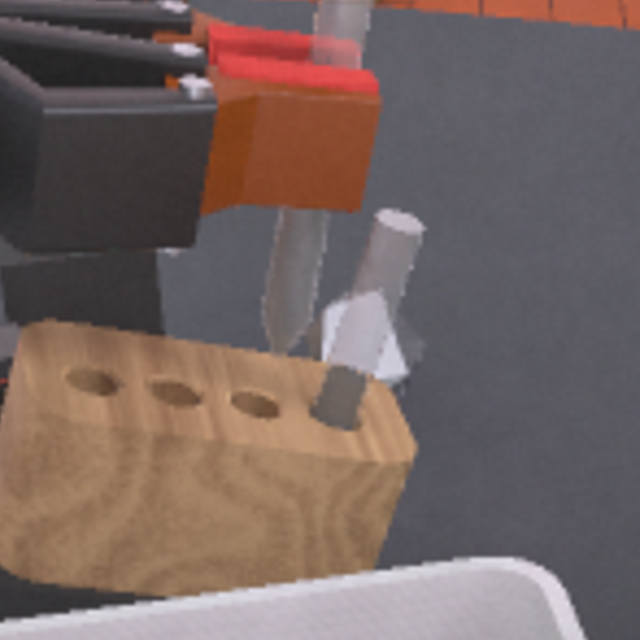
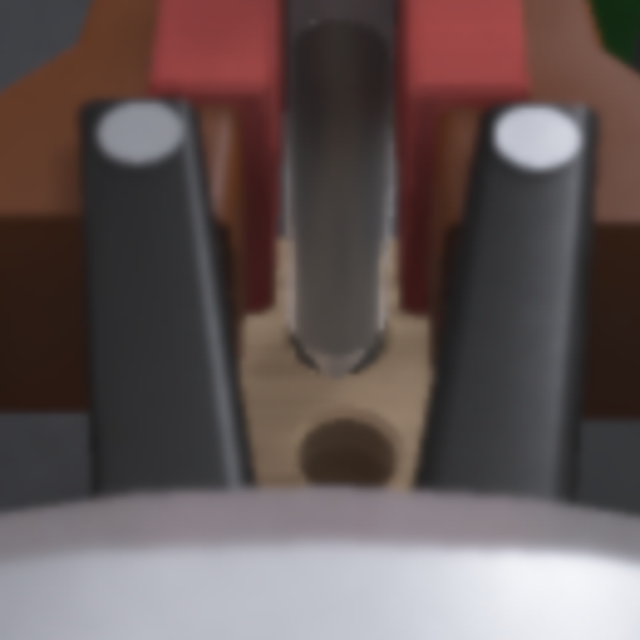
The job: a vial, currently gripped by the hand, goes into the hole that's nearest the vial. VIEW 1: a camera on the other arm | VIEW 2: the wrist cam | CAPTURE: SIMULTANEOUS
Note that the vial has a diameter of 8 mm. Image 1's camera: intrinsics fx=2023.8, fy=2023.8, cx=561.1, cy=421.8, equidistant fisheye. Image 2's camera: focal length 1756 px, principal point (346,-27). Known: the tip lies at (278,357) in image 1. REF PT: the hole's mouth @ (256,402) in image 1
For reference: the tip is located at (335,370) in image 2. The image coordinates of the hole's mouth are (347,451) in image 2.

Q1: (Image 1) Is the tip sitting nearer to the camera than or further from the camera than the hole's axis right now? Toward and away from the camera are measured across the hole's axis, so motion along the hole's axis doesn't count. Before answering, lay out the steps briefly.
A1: Image 1: tip at (278,357), hole at (256,402)
Image 2: tip at (335,370), hole at (347,451)
Let g be the gap along the axis, d the offset away from image 1's camera, and s the offset to the right in image 1
s ≈ 1.3 mm
In image 1 it looks 8.1 mm out along the axis: 0.88 g + 0.47 d = 8.1
In image 2 it looks -1.6 mm across the axis (right is positive): -0.98 d + 0.2 s = -1.6
Solving: g = 8.2 mm, d = 1.9 mm
Answer: further
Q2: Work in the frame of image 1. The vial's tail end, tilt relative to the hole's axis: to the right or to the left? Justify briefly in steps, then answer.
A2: Tip at (278,357)
50 mm back along its center line: (332,68)
If it were straight, that would be at (369,79)
The difference has a component of 38.8 px to the left
At about 6.49 px/mm, that's 38.8 / 6.49 = 6.0 mm
Its tail end leans asin(6.0 / 50) = 7° that way, so its tip points to the right
Answer: left
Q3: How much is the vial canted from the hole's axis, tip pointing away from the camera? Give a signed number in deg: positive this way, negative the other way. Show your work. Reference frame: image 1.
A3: If it were straight, the vial would be seen about 64° from end-on
It's seen about 65° from end-on
Its tail end leans 65 - 64 = 1° further from the camera, so its tip points nearer to the camera
Answer: -1
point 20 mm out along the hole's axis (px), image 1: (289,296)
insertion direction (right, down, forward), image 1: [-0.33, 0.84, 0.43]
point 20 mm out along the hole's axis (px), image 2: (362,284)
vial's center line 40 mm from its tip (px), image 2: (340,21)
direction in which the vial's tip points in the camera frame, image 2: [-0.01, 0.76, 0.65]
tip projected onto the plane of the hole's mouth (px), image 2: (330,435)
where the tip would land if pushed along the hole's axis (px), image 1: (265,399)
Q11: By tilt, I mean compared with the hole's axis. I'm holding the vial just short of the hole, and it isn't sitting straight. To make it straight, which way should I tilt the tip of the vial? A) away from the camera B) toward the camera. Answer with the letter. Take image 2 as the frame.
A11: B
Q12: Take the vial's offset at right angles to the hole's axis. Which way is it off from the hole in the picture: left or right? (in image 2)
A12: Left
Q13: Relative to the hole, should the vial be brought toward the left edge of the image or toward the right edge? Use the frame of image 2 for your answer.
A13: It should be brought toward the right edge.
